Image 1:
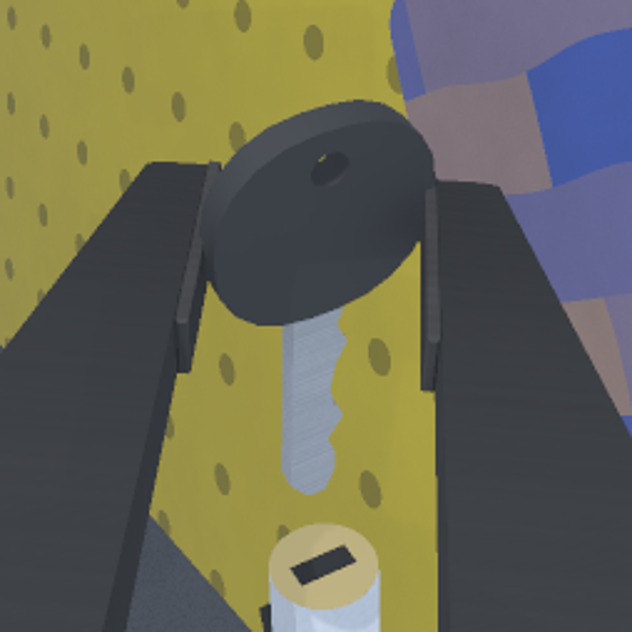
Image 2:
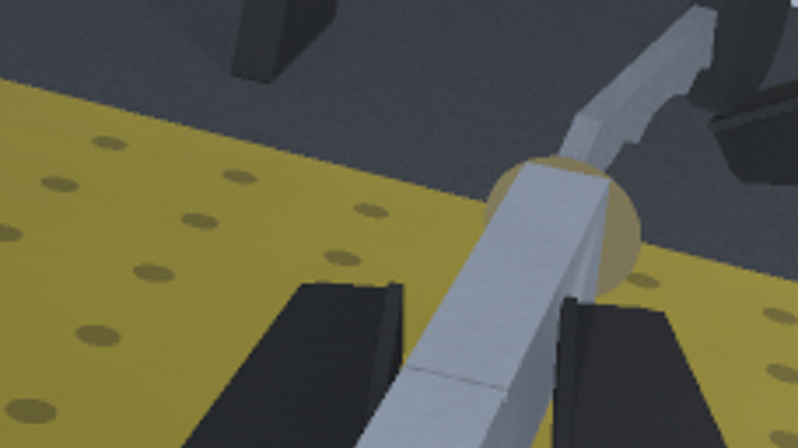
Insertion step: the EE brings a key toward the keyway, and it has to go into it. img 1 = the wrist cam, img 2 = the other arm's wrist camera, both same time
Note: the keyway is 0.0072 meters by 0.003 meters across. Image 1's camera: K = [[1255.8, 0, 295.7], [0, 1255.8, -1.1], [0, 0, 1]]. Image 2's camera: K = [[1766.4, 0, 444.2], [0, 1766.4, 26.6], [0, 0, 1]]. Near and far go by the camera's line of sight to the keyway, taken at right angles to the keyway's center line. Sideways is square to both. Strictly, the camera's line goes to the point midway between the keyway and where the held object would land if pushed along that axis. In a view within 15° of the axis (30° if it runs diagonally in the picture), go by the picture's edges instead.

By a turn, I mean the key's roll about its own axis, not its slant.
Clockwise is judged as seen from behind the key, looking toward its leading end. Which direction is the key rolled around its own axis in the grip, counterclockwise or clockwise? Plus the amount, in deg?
31° counterclockwise
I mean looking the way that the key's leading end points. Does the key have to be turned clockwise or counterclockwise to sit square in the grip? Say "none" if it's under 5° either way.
Clockwise
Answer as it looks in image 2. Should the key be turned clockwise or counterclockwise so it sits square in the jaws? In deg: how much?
31° counterclockwise
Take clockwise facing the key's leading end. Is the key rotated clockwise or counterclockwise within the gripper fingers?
Clockwise
